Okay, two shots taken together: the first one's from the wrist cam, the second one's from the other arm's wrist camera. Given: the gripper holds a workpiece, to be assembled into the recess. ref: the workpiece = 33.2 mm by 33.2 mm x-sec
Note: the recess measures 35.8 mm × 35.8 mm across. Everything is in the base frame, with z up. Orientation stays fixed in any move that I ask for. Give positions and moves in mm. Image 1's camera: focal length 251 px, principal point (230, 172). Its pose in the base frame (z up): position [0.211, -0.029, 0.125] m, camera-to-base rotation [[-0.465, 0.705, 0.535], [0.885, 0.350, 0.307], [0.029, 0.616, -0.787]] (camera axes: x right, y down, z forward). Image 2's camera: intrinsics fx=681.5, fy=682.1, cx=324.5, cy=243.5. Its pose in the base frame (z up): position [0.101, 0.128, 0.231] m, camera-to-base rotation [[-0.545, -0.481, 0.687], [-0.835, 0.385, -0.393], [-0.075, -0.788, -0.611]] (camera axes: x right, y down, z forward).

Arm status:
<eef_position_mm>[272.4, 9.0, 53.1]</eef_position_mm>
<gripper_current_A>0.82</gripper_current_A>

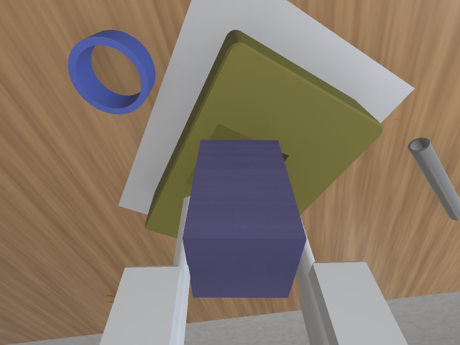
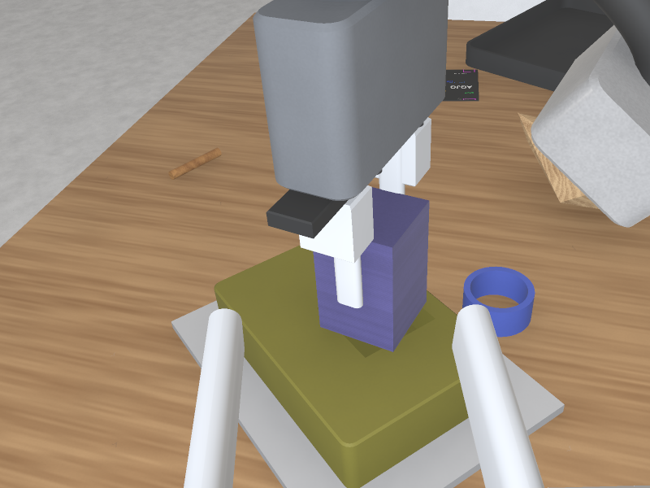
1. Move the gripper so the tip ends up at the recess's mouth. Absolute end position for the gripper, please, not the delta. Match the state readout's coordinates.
[273.1, 8.0, 52.3]
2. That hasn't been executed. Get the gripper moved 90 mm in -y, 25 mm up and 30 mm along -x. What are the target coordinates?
[242.4, -81.0, 78.1]
